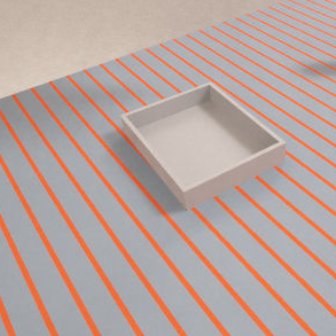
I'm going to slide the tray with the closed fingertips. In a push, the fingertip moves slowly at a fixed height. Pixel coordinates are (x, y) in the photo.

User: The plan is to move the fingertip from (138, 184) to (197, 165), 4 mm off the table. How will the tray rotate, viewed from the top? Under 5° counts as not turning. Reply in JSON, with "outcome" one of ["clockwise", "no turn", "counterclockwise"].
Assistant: {"outcome": "counterclockwise"}
